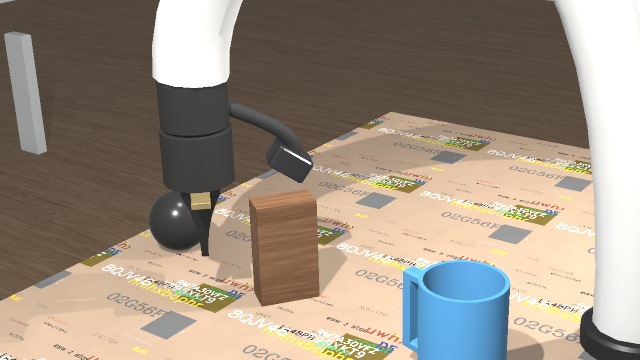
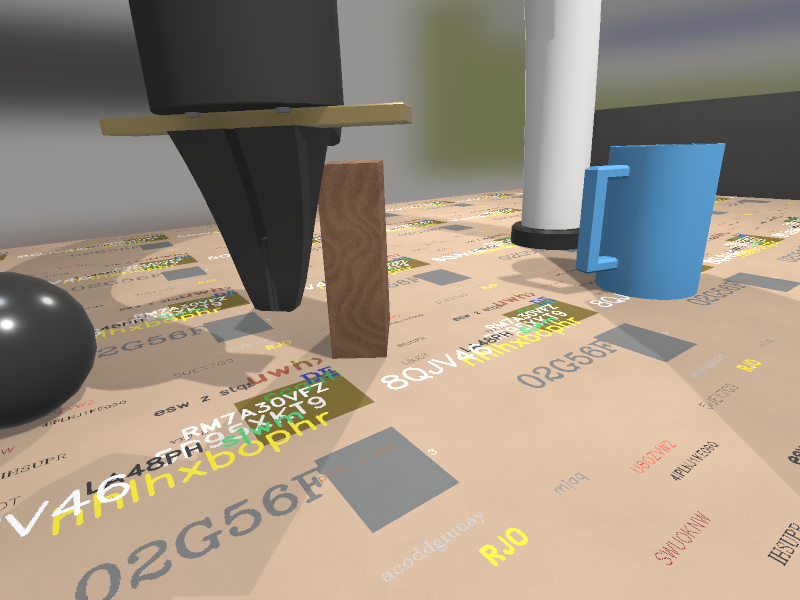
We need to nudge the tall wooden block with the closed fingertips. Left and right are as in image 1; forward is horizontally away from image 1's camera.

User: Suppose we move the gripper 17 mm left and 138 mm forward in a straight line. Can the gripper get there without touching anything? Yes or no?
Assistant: No
